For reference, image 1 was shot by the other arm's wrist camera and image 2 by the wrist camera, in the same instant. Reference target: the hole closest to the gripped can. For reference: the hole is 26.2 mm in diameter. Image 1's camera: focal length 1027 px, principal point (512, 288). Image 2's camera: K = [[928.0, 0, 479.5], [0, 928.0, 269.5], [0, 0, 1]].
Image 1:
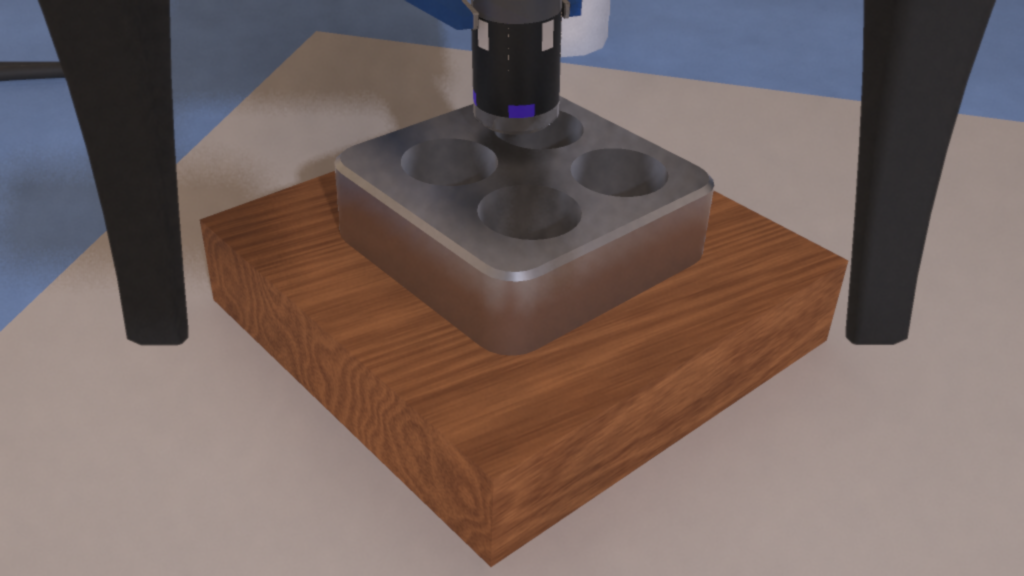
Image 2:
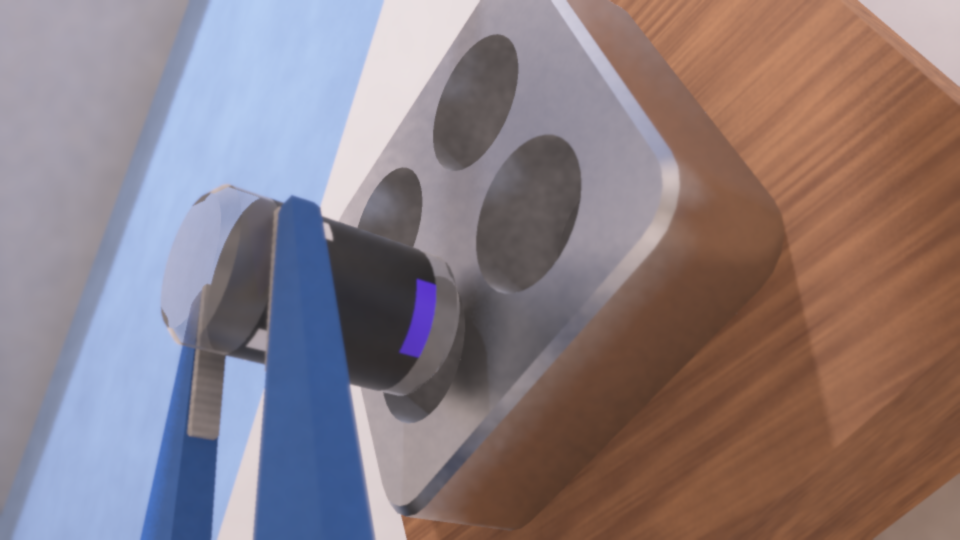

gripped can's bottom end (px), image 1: (516, 117)
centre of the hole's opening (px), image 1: (538, 127)
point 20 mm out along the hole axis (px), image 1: (541, 62)
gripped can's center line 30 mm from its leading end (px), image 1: (516, 15)
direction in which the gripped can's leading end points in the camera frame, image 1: [0.00, 0.80, 0.60]
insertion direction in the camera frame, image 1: [-0.03, 0.81, 0.59]
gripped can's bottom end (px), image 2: (422, 326)
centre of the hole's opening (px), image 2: (420, 348)
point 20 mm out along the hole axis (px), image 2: (318, 322)
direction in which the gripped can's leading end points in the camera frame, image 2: [0.78, 0.27, 0.57]
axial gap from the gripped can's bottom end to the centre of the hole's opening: 4.2 mm
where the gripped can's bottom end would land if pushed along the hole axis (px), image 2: (443, 332)
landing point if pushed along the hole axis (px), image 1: (515, 131)
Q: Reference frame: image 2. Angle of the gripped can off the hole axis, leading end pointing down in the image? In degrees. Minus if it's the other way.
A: +1
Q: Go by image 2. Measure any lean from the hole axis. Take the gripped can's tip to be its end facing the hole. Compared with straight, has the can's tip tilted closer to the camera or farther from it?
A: Farther from the camera.
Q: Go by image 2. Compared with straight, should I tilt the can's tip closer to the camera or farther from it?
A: Closer to the camera.
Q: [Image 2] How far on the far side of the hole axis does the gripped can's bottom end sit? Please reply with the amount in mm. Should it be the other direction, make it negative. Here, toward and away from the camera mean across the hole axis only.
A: -5.9
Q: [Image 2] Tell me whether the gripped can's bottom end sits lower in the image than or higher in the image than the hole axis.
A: higher
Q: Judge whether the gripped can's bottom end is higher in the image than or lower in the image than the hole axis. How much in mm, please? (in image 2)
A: higher, 3.6 mm
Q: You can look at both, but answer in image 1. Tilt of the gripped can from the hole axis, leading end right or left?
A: right
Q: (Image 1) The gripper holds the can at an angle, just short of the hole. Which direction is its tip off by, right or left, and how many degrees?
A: Right, 2 degrees
